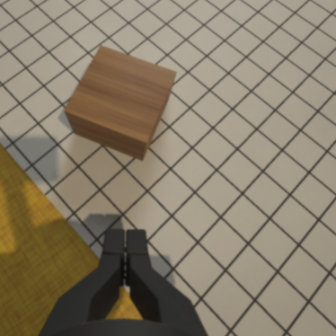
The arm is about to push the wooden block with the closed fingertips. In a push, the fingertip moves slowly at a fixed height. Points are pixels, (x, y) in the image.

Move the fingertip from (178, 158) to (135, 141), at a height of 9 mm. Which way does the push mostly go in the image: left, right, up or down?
left

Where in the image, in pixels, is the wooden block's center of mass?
(122, 104)

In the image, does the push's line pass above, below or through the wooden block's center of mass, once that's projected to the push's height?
Below it

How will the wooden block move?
It slides, and turns clockwise by about 20° (seen from above).
